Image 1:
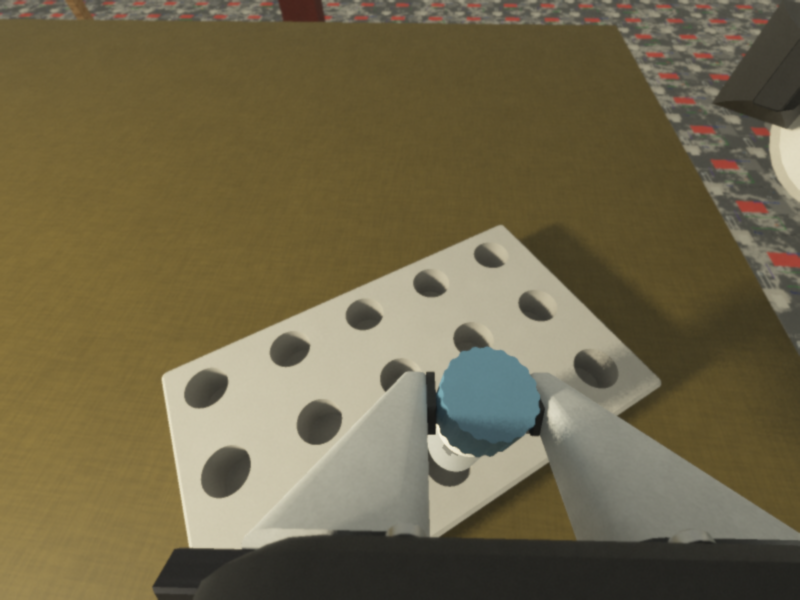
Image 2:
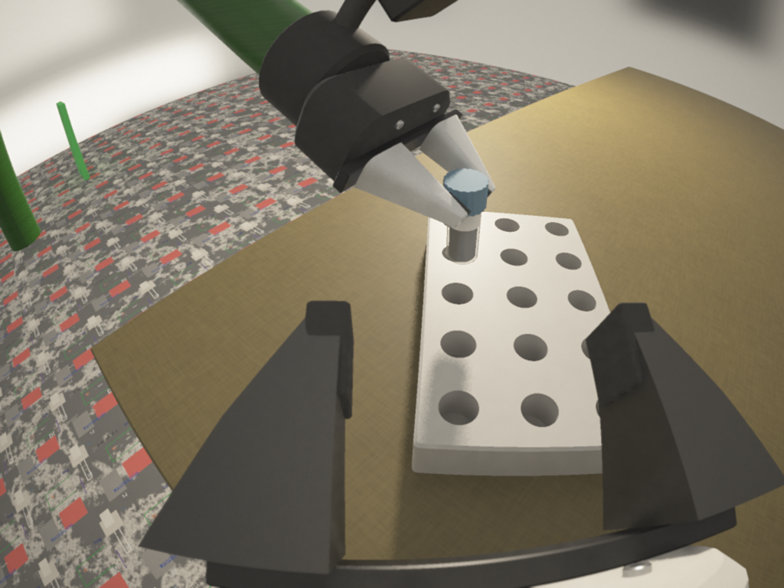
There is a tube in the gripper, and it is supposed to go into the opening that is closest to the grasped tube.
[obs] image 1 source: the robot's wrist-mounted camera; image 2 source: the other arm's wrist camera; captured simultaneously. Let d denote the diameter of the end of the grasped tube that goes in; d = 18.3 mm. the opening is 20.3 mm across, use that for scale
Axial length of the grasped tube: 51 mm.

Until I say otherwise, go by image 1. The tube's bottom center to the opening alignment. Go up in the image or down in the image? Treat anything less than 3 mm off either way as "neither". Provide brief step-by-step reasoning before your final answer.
Bottom at [453, 443], opening at [448, 459]
Gap along the axis ≈ 29.5 mm
Pushed straight in, it lands at [447, 459]
Its miss has a component of 0.5 px down in the image
Scale that way ≈ 2.6 px/mm
Offset = 0.5 / 2.6 = 0.2 mm
Answer: neither
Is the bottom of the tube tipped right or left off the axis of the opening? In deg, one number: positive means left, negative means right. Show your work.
Bottom at [453, 443]
50 mm back along its center line: [489, 392]
If it were straight, that would be at [470, 391]
The difference has a component of 19.7 px right
At about 4.35 px/mm, that's 19.7 / 4.35 = 4.5 mm
Its top leans asin(4.5 / 50) = 5° that way, so its bottom points left
Answer: 5
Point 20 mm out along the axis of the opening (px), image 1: [451, 448]
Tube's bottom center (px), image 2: [461, 255]
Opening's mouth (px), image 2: [457, 293]
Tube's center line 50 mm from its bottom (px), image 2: [465, 180]
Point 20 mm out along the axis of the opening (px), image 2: [460, 268]
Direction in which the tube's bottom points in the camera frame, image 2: [0.07, 0.68, 0.73]
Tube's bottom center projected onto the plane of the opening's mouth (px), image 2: [457, 292]
